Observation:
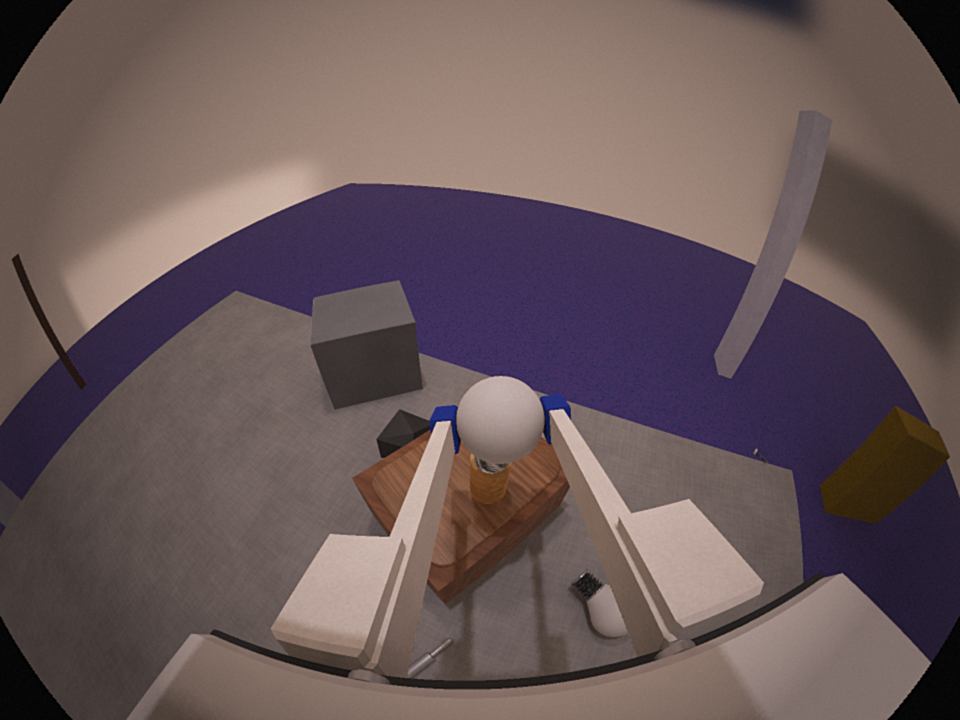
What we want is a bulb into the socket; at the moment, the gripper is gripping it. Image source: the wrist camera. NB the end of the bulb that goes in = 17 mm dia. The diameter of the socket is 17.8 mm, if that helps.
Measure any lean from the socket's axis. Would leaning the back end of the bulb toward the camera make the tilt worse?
Yes
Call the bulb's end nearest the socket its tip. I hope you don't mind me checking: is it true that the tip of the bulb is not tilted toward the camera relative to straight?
Yes
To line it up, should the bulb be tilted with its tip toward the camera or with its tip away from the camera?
Tilt it 8° with its tip toward the camera.
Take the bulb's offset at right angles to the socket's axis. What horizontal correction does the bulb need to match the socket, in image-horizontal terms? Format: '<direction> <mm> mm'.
left 1 mm
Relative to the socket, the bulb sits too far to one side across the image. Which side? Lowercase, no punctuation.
right
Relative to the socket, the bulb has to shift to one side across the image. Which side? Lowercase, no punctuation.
left
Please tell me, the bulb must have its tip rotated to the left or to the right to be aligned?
To the right.
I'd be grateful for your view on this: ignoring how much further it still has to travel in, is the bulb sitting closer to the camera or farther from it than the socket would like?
closer
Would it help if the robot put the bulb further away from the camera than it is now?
Yes
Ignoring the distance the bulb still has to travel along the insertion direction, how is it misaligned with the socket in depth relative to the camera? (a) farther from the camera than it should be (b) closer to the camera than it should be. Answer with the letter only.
b
